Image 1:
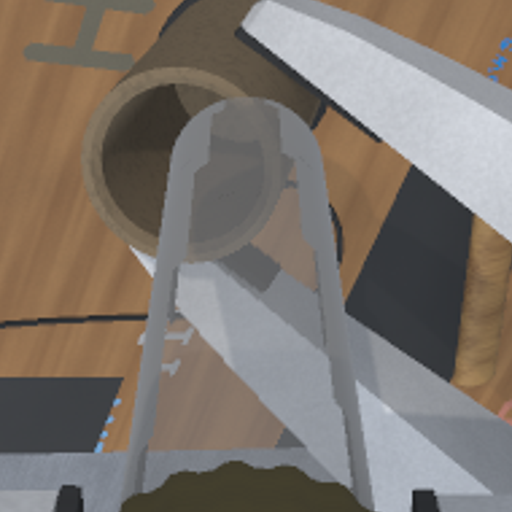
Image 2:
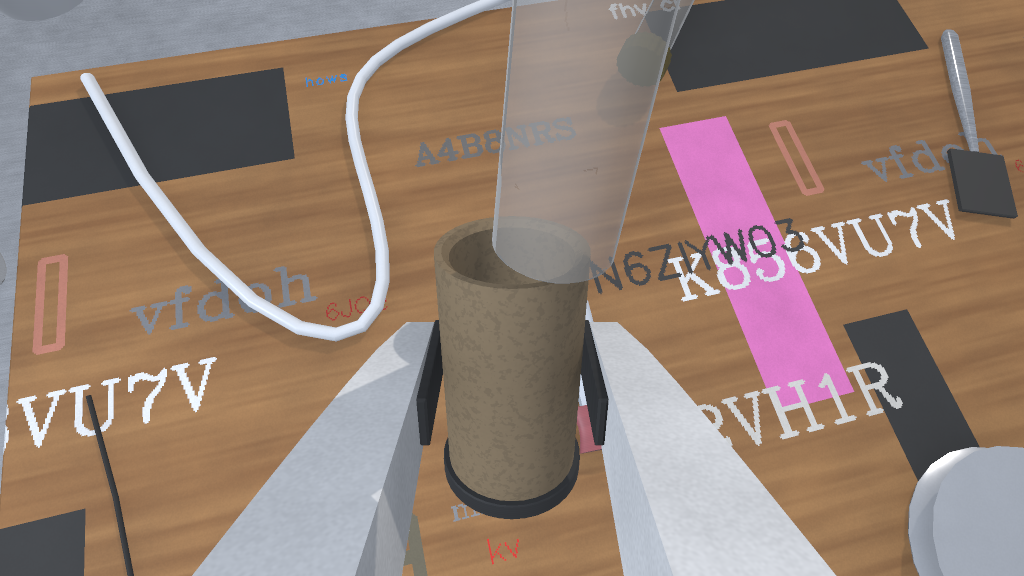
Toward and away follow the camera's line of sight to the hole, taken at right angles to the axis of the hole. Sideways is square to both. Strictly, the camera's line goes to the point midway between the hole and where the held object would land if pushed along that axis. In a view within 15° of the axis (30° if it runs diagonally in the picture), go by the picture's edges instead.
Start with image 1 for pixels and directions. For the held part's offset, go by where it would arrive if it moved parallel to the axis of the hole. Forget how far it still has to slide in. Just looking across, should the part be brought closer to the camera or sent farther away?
farther away
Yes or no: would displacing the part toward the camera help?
No
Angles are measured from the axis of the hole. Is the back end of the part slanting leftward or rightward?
It slants rightward.
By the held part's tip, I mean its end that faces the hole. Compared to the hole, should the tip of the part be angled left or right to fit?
Right.
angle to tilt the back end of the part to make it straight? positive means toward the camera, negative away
-5°
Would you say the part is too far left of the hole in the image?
No
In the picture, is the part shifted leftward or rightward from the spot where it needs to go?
It's shifted rightward.
